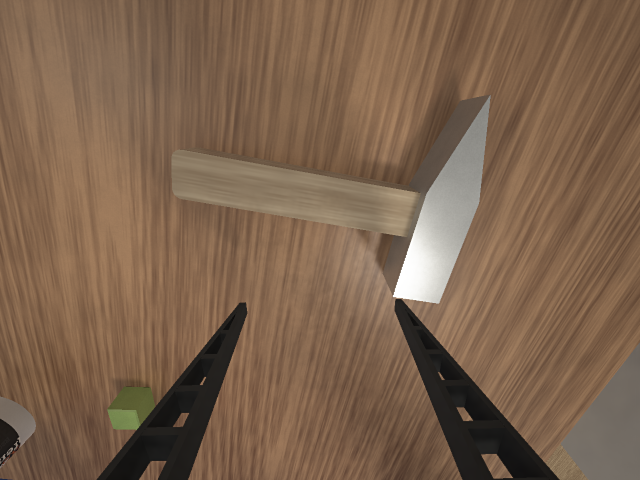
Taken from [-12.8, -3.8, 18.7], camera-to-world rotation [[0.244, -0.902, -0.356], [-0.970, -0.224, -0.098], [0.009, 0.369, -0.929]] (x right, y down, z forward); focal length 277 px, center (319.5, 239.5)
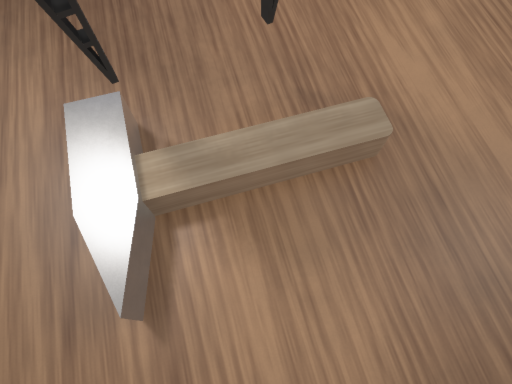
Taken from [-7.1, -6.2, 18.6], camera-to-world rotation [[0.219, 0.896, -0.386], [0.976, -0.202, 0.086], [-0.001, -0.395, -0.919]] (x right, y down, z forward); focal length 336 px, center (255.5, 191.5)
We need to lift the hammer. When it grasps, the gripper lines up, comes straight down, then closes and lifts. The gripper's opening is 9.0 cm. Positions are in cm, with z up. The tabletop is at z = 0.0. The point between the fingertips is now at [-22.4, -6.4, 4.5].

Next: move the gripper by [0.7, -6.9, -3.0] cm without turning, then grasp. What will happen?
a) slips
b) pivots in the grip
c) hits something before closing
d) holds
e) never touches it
a

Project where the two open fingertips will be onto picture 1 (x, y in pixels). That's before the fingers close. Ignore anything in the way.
[352, 293] and [476, 290]

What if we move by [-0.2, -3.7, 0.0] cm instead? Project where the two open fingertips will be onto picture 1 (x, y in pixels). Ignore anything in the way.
[305, 321] and [450, 319]

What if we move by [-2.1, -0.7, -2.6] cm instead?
[260, 312] and [384, 309]
